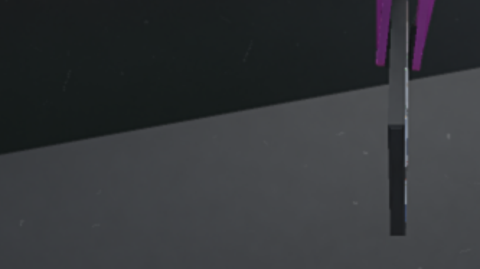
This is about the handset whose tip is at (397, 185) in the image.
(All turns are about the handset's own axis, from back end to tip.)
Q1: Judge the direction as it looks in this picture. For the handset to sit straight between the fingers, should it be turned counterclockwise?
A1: No
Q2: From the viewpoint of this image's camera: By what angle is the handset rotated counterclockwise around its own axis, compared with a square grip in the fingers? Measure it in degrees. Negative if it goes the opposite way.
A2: 7
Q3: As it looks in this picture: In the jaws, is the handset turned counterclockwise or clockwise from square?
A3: Counterclockwise
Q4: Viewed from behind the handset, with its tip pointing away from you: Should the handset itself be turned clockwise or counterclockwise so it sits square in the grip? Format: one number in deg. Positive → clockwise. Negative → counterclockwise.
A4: -7
